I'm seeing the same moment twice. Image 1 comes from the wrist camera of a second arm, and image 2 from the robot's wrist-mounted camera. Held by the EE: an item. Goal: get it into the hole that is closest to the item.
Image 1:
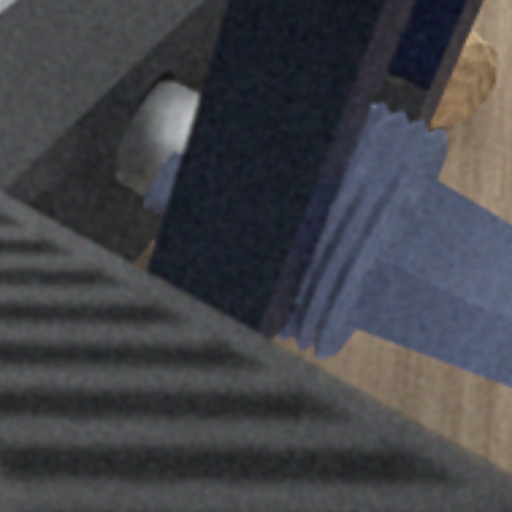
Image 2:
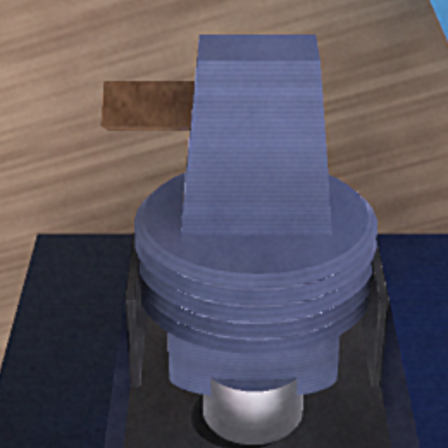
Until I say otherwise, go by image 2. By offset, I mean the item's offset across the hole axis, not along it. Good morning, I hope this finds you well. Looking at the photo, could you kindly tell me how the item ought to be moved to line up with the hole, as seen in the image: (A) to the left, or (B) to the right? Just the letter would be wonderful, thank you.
A
